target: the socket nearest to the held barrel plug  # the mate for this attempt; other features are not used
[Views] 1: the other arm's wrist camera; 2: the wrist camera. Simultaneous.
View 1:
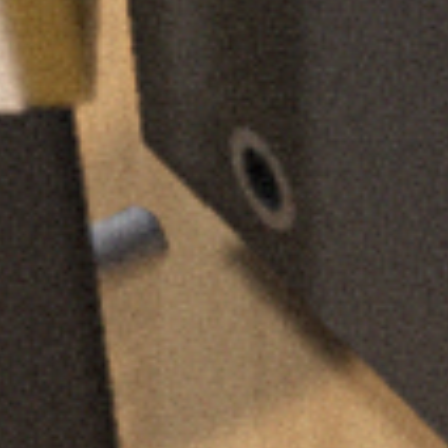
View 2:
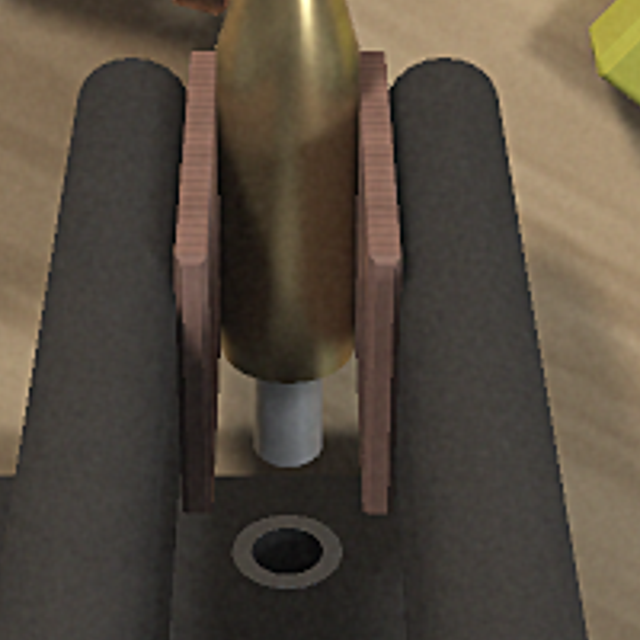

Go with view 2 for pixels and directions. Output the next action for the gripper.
It's lined up and straight, so push it straight in.
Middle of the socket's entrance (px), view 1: (262, 179)
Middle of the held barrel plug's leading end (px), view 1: (155, 231)
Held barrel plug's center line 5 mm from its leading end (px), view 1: (103, 257)
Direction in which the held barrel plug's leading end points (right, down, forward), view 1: [0.83, -0.42, 0.37]
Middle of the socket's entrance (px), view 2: (287, 551)
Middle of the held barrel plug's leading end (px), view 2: (288, 453)
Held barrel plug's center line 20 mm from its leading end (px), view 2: (288, 248)
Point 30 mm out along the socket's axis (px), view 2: (285, 253)
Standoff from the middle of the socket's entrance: 1.04 cm
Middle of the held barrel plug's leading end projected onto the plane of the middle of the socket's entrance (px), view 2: (288, 550)
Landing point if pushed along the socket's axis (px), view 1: (261, 179)
